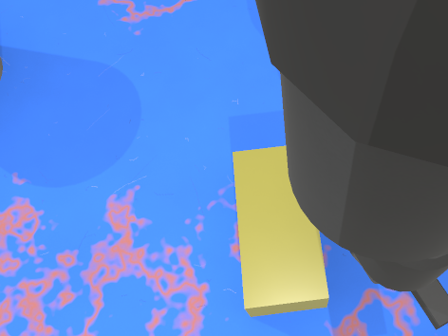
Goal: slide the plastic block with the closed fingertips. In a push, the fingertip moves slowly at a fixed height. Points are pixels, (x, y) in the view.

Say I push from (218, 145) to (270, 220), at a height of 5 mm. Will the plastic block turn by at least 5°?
No.

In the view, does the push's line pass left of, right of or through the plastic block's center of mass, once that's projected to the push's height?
Through it

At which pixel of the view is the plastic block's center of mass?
(278, 228)

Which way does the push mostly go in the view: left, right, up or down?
down
